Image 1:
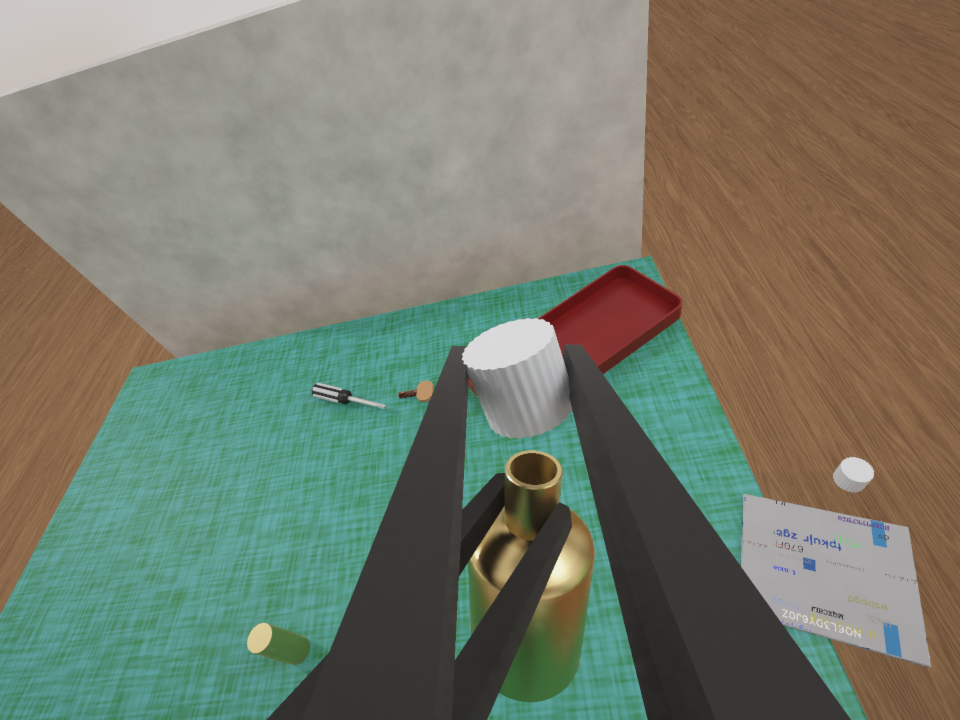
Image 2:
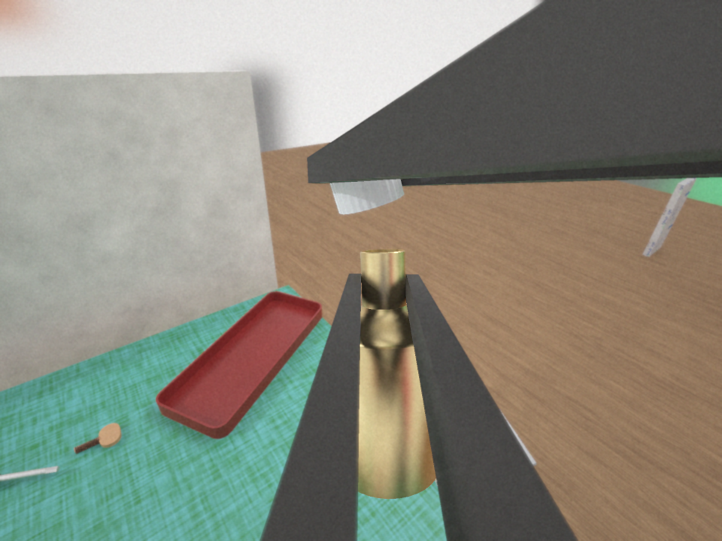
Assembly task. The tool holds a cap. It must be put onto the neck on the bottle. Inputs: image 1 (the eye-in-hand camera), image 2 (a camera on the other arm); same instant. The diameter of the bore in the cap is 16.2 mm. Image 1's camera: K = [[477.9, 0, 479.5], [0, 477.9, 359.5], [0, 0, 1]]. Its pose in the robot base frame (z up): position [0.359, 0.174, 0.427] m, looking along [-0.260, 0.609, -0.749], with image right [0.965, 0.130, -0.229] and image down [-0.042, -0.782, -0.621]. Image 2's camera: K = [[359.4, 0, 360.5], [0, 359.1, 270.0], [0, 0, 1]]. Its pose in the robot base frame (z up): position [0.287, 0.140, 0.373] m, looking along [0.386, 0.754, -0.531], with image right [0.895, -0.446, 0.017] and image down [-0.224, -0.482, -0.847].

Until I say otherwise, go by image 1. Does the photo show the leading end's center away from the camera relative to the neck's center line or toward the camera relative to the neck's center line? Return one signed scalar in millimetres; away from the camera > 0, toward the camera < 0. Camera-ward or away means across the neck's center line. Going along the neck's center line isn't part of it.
+4.0
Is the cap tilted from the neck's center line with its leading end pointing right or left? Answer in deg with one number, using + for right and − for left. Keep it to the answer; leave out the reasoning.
+18
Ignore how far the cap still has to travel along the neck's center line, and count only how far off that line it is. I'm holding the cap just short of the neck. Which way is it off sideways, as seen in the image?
Left.
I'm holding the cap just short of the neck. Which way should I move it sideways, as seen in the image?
Right.
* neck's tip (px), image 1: [533, 468]
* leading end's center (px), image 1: [530, 408]
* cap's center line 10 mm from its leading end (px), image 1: [518, 375]
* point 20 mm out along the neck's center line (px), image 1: [536, 401]
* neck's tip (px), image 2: [382, 250]
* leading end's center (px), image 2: [371, 203]
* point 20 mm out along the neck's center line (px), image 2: [381, 187]
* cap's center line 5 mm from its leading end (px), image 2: [367, 188]
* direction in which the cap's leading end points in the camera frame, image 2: [0.28, 0.91, 0.31]
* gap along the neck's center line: 15.3 mm
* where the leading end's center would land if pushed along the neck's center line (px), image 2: [372, 250]
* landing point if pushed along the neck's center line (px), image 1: [529, 457]
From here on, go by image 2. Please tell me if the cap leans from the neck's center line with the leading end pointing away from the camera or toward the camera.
away
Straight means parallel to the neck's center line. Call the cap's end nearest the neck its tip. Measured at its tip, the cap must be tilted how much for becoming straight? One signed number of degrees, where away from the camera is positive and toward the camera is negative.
-12°
